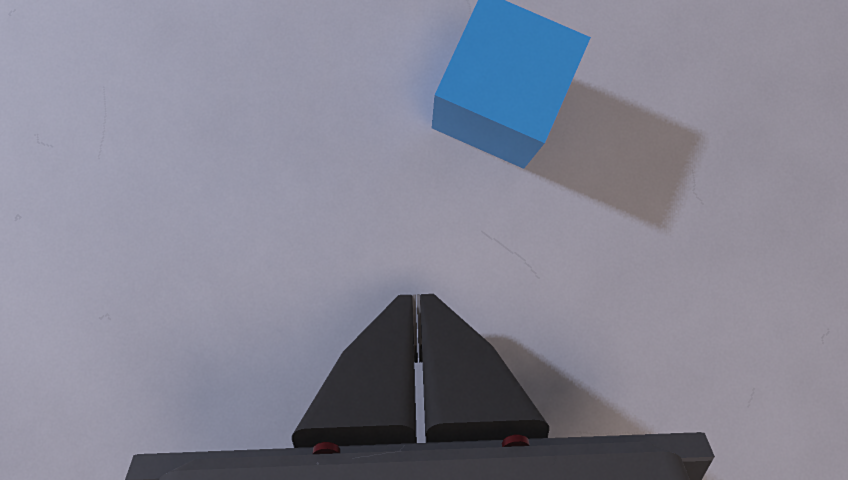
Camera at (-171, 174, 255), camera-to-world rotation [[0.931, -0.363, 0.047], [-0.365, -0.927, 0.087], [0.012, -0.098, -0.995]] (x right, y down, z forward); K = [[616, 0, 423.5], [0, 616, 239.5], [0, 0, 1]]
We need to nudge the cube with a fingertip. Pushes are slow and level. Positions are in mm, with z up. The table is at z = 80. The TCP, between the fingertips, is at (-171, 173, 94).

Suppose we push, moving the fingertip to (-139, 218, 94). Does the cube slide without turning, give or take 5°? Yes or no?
No

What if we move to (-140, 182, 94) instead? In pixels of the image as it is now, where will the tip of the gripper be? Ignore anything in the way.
(512, 229)

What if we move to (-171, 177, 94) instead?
(410, 288)

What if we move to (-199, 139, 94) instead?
(360, 470)
